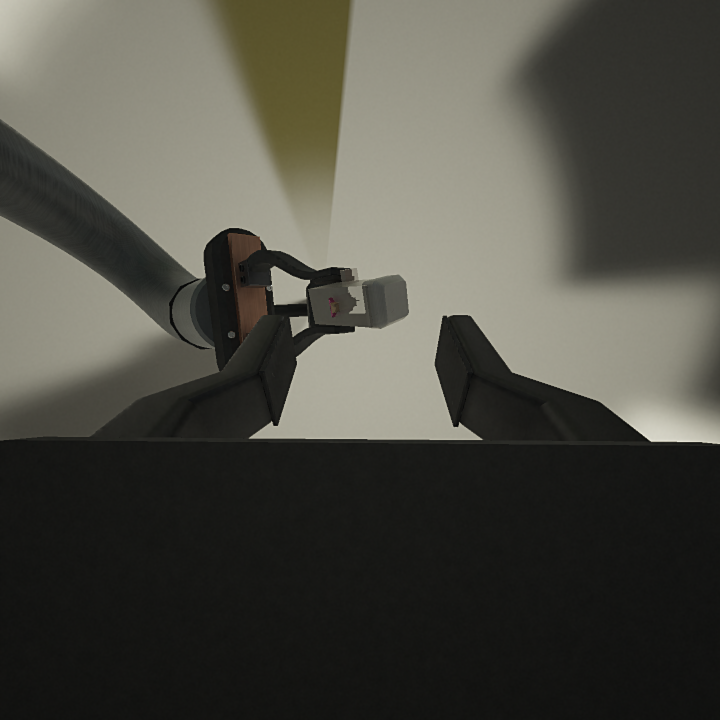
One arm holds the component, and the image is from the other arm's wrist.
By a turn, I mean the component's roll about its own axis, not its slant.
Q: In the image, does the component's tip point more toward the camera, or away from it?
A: Toward
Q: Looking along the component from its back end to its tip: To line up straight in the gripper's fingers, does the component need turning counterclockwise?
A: Yes
